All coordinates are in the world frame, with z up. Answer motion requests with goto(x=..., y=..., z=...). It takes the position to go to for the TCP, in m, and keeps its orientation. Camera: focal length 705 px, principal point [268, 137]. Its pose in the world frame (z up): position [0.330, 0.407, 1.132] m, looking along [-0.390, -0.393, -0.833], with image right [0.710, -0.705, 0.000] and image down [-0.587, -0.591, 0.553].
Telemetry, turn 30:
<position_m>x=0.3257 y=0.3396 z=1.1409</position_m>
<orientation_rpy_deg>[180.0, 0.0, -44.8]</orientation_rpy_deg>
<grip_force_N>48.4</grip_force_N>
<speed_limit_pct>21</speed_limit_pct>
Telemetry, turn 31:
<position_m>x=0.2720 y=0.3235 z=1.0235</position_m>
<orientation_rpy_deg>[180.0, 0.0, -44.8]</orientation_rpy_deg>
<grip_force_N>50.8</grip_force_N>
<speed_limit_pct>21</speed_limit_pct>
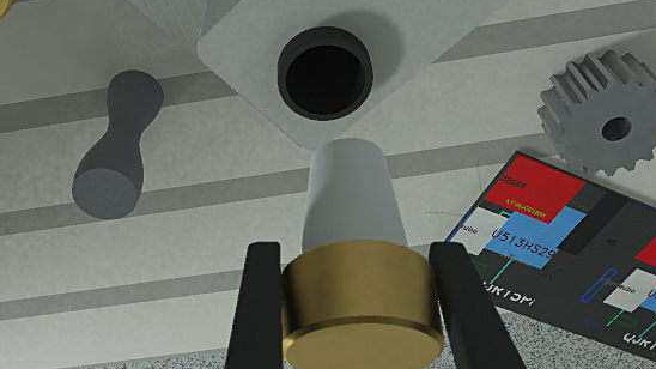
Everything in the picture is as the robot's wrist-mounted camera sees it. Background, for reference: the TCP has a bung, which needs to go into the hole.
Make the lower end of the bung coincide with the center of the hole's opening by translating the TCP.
goto(x=0.2682, y=0.3226, z=0.9800)

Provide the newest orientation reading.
[180.0, 0.0, -44.8]

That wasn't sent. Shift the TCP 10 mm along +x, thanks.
goto(x=0.2820, y=0.3235, z=1.0235)

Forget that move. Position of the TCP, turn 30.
x=0.3257 y=0.3396 z=1.1409
